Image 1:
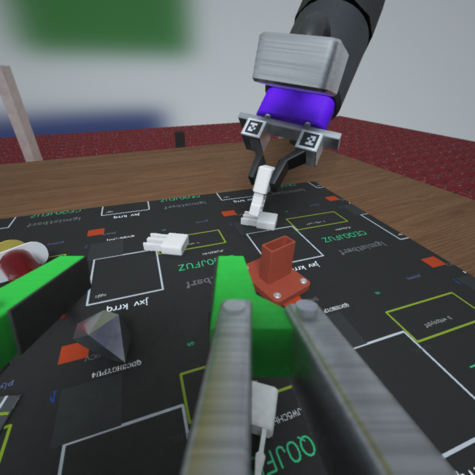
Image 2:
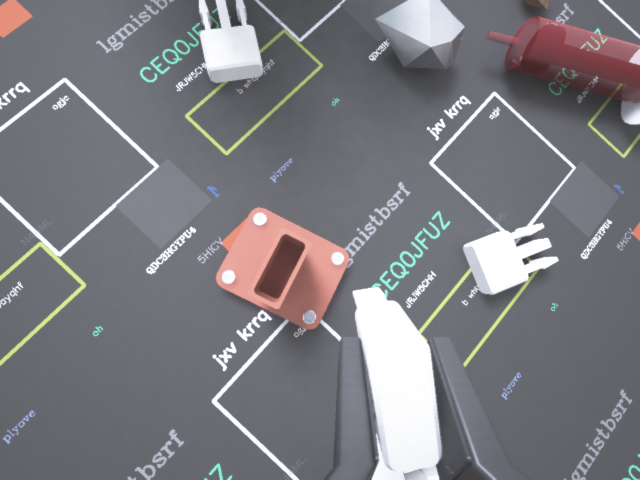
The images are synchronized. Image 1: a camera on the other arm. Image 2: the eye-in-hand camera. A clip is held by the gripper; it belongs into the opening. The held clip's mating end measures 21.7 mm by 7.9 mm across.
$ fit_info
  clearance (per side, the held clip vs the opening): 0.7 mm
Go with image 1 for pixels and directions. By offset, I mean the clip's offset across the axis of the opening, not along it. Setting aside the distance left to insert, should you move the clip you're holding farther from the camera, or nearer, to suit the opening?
Nearer
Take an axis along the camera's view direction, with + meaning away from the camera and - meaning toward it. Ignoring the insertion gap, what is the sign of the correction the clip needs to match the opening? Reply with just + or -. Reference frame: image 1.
-
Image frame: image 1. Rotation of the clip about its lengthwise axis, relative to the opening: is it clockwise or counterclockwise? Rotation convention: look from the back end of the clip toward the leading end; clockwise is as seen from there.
Counterclockwise
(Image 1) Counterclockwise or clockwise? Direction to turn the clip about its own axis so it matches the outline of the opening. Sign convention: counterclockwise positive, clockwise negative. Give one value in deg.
-37
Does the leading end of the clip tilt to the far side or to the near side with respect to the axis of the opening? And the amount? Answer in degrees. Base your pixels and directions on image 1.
Near side, 13 deg
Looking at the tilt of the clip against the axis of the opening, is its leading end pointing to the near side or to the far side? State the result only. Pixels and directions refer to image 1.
Near side
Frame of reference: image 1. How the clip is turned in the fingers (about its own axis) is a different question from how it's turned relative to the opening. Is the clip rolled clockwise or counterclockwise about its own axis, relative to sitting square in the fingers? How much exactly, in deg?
Counterclockwise, 10 deg
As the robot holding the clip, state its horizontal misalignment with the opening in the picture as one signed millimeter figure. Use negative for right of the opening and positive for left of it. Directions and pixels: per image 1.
+21 mm
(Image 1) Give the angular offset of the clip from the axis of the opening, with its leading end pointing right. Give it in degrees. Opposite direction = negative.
-11
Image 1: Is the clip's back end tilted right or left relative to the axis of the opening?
Right
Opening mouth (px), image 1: [278, 243]
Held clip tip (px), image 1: [255, 212]
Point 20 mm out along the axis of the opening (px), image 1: [281, 220]
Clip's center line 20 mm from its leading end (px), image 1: [261, 189]
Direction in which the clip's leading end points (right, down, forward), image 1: [-0.23, 0.92, 0.33]
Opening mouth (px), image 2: [280, 267]
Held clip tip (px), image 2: [370, 319]
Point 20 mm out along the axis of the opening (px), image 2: [278, 265]
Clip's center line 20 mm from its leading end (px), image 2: [384, 354]
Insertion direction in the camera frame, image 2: [-0.10, 0.12, 0.99]
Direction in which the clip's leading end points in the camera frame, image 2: [0.00, -0.15, 0.99]
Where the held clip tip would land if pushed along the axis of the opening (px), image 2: [360, 314]
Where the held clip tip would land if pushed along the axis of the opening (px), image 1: [254, 225]
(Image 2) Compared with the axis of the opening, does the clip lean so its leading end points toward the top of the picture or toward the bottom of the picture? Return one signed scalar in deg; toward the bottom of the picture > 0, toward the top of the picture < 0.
-15
